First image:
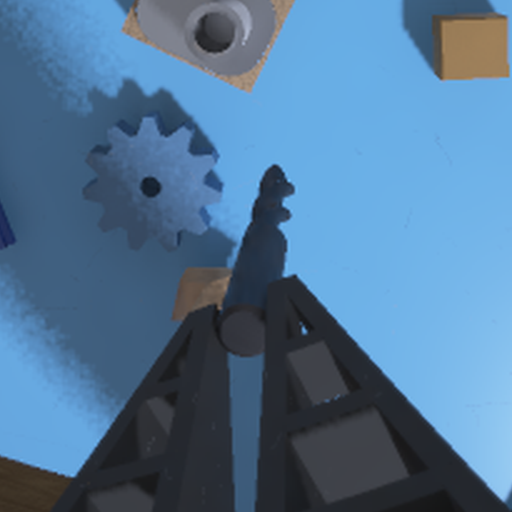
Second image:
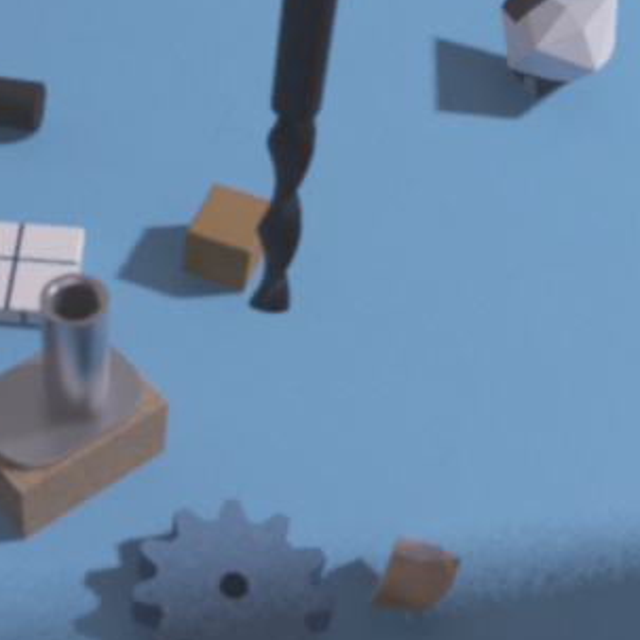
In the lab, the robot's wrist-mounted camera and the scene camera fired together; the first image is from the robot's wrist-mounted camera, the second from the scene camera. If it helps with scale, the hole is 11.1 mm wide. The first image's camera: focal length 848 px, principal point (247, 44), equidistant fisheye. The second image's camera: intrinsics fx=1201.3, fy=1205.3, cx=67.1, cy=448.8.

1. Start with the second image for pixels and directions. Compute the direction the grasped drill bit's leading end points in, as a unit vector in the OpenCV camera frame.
[0.05, 0.56, 0.83]

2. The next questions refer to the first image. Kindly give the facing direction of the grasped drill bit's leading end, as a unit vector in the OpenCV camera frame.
[0.09, -0.08, 0.99]

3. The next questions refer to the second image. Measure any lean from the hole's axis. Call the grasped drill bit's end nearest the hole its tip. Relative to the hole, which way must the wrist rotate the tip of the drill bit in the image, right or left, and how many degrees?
Left, 2 degrees

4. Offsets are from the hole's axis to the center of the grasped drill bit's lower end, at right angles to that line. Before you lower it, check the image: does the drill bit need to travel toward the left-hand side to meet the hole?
Yes

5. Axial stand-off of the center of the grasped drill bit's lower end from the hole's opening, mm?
1.2 mm

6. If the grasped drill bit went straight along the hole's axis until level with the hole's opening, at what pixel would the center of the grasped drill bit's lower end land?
(268, 309)

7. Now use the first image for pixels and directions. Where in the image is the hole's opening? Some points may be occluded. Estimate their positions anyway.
(214, 33)

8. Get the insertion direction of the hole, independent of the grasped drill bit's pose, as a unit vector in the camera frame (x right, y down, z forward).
[0.06, -0.11, 0.99]

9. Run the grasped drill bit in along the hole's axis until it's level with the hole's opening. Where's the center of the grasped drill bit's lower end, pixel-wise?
(279, 179)

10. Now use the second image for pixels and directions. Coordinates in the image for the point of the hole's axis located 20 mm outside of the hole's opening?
(73, 236)

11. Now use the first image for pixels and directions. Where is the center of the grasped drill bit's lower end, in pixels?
(278, 180)

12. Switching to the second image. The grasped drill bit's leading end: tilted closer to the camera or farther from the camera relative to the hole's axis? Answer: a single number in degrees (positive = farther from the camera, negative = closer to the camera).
1

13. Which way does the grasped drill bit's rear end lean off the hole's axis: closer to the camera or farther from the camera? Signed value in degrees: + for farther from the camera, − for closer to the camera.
-1

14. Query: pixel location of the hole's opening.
(74, 299)

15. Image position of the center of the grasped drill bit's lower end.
(268, 306)

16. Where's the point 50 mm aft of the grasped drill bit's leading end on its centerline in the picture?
(291, 132)

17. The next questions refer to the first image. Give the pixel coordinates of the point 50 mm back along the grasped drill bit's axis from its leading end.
(266, 235)
